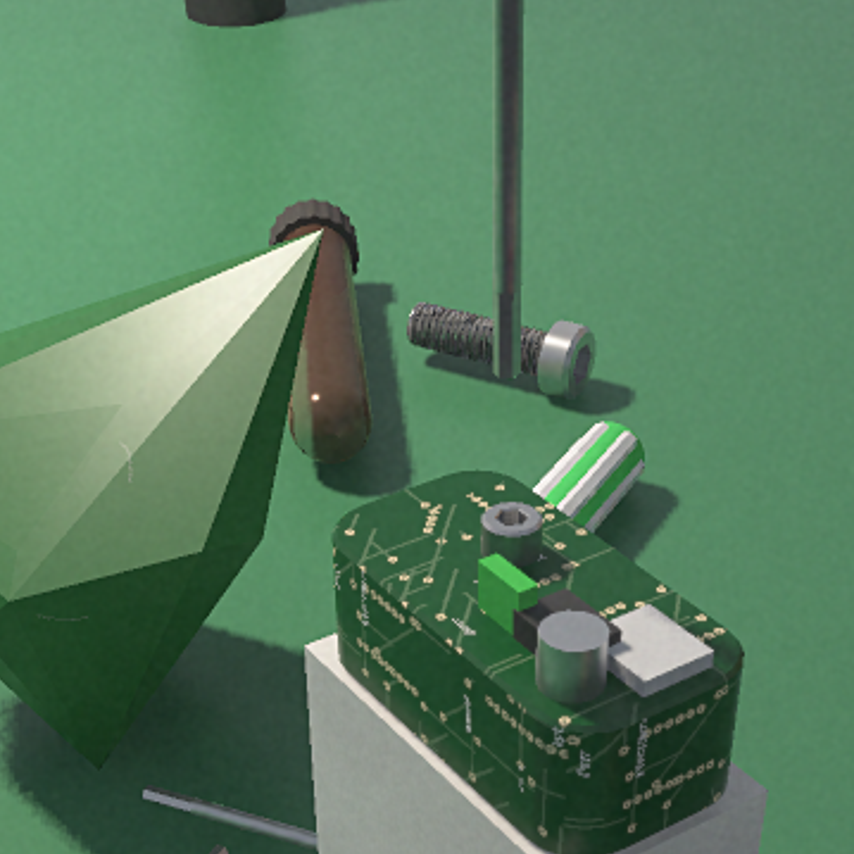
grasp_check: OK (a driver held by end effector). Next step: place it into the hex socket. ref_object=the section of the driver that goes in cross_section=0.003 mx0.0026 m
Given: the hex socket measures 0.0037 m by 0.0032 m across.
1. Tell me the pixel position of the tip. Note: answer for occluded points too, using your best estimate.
[506, 373]

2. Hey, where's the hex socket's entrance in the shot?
[512, 516]

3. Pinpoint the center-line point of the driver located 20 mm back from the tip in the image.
[507, 195]

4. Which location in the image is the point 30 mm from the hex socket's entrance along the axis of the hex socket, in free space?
[518, 268]

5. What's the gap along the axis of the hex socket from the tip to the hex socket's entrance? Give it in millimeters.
17.2 mm

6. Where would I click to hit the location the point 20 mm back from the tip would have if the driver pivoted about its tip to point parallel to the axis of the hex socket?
[510, 194]

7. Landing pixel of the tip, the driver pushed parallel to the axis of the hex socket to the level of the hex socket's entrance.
[503, 509]

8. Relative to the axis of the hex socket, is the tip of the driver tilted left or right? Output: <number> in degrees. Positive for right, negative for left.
1

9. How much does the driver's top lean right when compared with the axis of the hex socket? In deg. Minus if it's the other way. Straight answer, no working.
-1

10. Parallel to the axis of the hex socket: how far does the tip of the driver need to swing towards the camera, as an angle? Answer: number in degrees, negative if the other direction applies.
1

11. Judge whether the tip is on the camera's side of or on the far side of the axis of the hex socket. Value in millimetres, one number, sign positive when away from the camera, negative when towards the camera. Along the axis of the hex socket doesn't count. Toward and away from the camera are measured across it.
1.6

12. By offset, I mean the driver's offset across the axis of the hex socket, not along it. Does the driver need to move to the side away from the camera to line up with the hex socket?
No

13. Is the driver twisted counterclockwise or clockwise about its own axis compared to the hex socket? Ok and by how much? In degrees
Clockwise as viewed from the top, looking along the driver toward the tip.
Unclear from this view: probably between 35° clockwise and 5° counterclockwise. I'd look again from closer, or from another side.

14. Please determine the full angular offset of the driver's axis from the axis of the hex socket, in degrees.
1
